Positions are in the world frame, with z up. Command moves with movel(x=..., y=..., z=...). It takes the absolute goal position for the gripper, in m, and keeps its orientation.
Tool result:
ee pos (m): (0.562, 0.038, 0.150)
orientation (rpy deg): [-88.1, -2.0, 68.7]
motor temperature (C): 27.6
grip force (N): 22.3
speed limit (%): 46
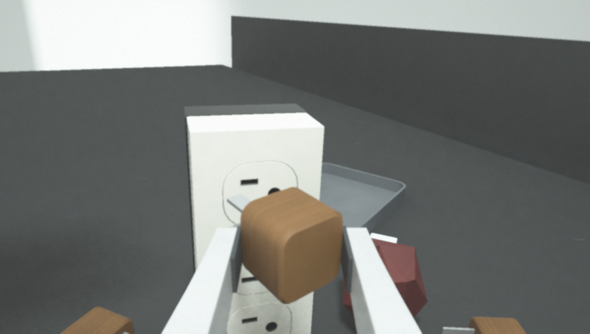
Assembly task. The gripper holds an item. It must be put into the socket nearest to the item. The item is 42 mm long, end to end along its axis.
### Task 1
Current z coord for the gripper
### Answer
0.150 m

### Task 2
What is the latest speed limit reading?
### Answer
46%
